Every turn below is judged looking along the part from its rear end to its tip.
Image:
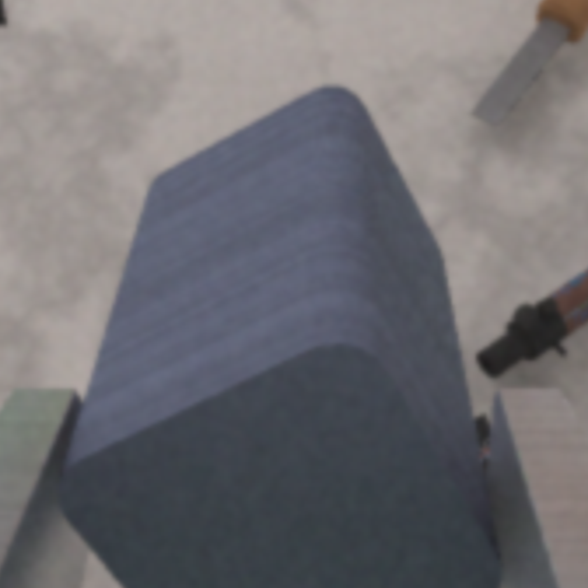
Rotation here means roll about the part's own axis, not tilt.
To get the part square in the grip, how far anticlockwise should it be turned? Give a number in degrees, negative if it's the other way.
-29
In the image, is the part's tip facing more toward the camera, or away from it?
away
